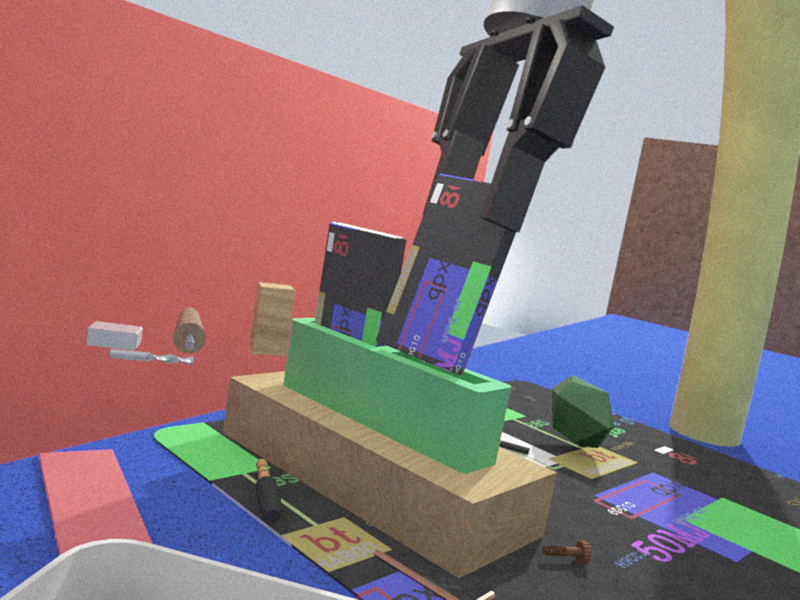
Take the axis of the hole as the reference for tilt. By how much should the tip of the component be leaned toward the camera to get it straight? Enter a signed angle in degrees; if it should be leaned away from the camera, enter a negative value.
-12°
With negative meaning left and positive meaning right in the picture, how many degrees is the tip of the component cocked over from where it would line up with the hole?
-11°
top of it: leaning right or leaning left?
right
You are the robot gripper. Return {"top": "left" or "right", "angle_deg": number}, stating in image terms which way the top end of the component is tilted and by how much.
{"top": "right", "angle_deg": 11}
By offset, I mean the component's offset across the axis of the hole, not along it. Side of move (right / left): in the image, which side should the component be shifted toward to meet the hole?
Right
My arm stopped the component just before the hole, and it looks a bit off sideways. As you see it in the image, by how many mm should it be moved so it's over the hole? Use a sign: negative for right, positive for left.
-13.0 mm
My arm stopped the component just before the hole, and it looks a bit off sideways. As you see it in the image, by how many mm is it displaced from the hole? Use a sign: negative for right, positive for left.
+13.0 mm
